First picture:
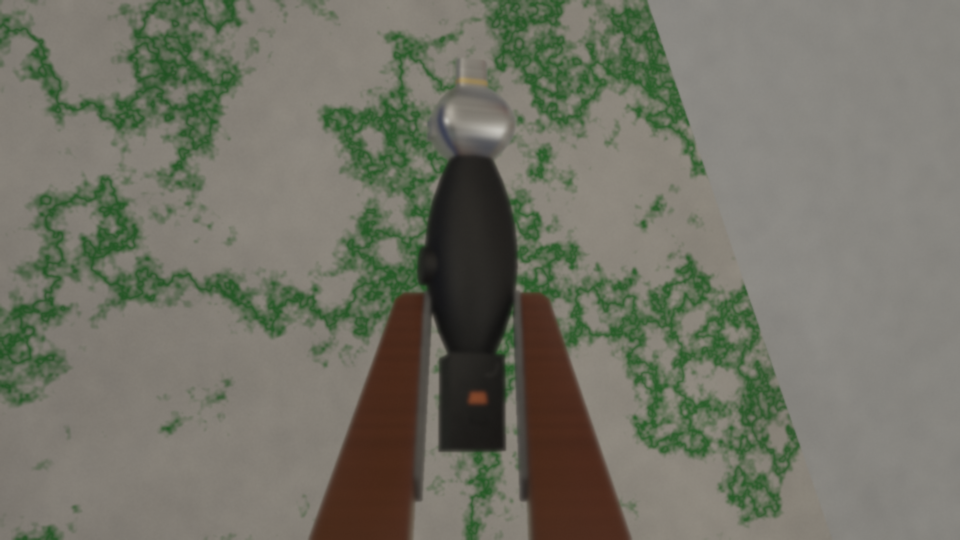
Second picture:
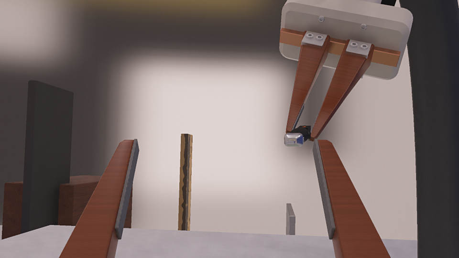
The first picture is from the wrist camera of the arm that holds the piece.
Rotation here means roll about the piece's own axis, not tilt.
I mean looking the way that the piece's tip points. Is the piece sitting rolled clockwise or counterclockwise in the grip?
clockwise
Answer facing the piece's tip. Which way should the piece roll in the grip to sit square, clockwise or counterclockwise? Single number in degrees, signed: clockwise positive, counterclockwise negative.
15
